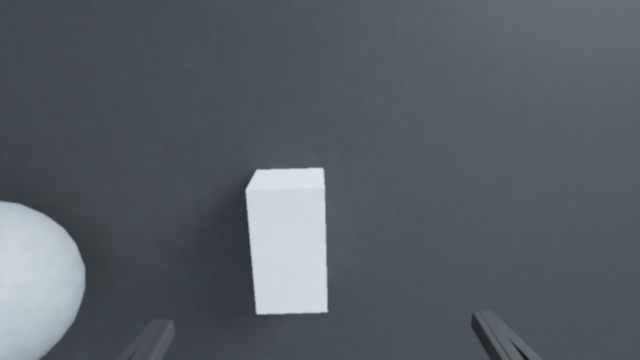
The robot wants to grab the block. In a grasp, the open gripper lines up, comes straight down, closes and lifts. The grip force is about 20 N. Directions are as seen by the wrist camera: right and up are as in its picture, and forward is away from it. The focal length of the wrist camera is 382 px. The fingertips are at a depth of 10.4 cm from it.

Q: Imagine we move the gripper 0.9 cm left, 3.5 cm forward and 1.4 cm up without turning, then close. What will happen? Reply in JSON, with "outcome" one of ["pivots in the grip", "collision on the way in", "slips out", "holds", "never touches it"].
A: {"outcome": "holds"}

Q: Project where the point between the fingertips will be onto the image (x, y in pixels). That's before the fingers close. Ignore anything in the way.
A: (297, 248)

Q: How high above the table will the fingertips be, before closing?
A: 0.9 cm

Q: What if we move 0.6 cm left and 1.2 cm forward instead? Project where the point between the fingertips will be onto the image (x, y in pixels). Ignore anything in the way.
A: (304, 308)

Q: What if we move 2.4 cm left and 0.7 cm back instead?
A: (229, 332)

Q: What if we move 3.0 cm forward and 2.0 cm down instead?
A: (322, 345)

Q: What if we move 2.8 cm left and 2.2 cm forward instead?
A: (236, 297)

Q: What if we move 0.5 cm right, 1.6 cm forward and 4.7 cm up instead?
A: (336, 154)

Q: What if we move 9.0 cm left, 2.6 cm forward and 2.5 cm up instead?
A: (57, 221)
